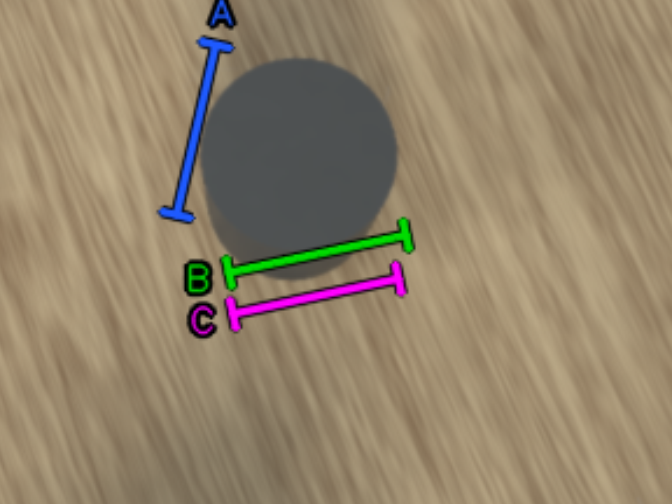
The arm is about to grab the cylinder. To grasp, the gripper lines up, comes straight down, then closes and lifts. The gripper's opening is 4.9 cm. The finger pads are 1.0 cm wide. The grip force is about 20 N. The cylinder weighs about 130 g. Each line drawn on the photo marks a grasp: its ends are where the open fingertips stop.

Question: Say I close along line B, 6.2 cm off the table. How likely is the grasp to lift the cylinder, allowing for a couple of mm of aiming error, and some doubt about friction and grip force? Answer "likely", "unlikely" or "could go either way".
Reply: unlikely
